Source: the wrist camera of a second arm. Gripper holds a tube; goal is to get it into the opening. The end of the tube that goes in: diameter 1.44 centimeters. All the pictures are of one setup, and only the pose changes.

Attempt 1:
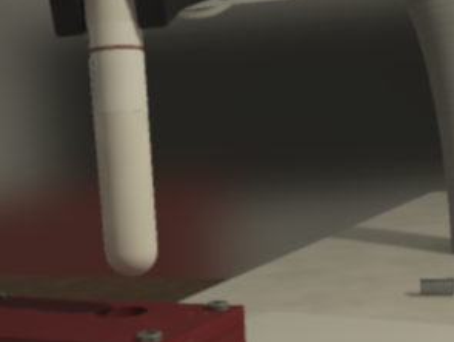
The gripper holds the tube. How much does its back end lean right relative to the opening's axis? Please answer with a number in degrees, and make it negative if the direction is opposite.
+1

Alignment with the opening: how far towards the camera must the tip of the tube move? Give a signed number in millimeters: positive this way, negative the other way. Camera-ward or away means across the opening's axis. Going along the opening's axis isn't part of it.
-1

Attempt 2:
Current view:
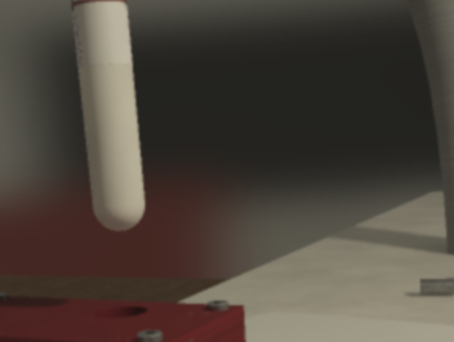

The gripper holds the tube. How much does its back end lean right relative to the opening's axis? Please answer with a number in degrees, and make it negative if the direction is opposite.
-1

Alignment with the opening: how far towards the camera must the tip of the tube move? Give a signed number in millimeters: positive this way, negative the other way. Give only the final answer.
+4

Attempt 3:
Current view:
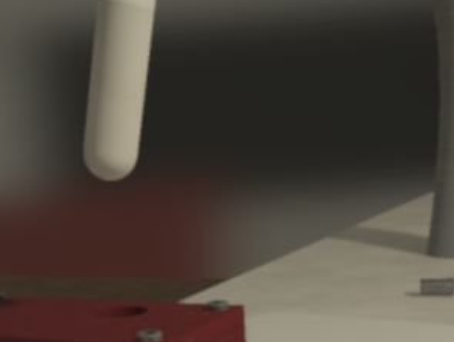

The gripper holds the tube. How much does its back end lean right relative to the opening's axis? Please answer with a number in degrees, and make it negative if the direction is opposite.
+11

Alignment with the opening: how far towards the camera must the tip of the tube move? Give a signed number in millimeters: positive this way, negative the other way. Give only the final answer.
-2

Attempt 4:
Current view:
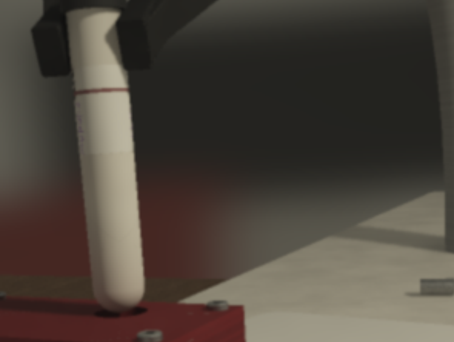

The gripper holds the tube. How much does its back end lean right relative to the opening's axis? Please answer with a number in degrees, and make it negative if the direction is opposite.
0

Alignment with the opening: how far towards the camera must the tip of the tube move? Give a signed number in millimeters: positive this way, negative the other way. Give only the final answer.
0

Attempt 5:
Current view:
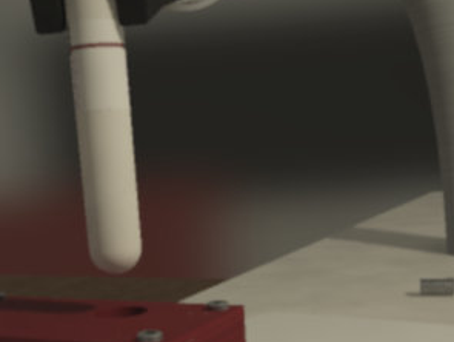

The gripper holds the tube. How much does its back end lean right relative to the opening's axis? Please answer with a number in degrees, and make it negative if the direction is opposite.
0

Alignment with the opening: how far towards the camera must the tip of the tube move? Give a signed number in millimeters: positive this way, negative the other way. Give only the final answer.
0
